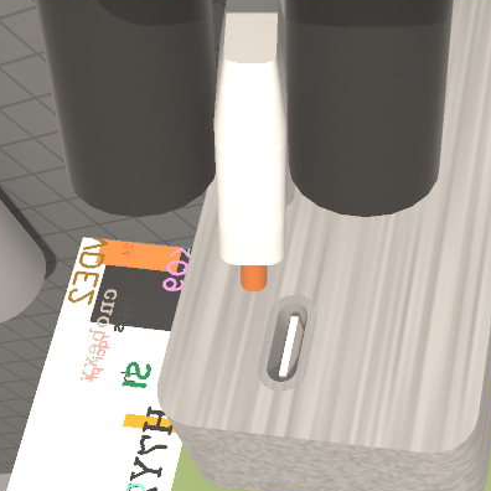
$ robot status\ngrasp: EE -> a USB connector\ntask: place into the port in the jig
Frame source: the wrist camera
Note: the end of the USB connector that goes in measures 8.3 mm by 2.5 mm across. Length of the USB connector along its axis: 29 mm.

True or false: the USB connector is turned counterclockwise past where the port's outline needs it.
True
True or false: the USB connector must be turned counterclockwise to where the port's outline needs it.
False
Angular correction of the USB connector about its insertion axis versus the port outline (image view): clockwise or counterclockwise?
clockwise
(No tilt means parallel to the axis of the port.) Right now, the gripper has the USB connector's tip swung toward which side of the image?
Left
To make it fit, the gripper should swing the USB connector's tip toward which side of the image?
Right
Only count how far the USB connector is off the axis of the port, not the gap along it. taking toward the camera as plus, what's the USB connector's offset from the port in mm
-4.5 mm
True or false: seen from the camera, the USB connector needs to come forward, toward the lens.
True
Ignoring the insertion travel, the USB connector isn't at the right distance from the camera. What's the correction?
Bring it closer to the camera.
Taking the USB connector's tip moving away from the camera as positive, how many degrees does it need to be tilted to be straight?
8.6°
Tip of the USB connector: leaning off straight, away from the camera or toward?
Toward
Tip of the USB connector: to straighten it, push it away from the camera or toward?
Away
